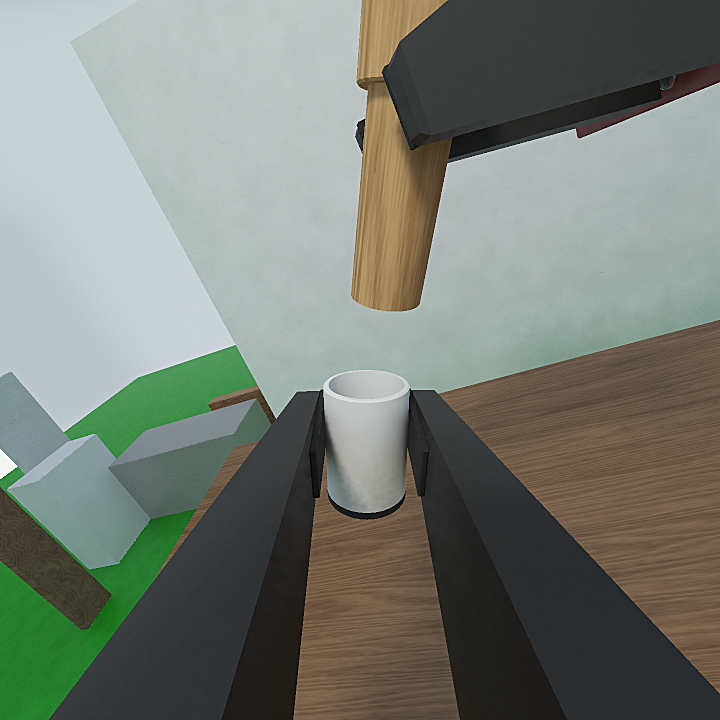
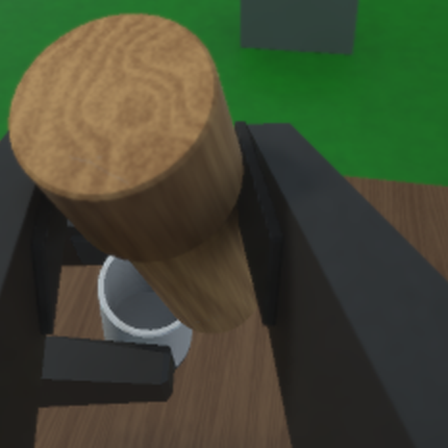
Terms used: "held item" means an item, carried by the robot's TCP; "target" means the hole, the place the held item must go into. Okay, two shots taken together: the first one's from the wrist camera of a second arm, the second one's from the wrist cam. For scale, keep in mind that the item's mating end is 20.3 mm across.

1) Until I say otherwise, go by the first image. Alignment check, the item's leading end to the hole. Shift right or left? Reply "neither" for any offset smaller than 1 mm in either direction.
left
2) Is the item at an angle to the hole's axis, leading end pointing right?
no
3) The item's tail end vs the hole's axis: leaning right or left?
right
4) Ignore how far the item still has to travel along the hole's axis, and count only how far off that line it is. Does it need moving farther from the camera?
No.
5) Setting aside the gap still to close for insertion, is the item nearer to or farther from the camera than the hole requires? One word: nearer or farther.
farther
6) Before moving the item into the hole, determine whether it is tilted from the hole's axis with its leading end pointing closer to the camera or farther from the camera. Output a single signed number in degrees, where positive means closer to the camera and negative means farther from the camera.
-14
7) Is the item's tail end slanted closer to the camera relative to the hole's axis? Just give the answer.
yes
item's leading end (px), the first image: (385, 297)
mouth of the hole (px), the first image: (366, 383)
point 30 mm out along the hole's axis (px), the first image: (366, 270)
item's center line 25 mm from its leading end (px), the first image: (398, 204)
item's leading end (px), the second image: (212, 280)
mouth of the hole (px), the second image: (148, 284)
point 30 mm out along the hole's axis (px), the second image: (149, 225)
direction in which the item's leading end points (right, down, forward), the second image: [0.24, 0.56, 0.79]
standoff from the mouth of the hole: 21.7 mm
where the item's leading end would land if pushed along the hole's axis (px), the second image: (204, 317)
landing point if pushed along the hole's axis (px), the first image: (384, 367)
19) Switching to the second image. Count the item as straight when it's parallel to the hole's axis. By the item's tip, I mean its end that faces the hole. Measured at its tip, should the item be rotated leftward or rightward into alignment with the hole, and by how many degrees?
Leftward, 14°
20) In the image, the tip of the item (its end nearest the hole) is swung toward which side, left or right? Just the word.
right
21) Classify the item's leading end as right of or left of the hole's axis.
right
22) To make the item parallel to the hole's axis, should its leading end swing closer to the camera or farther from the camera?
closer
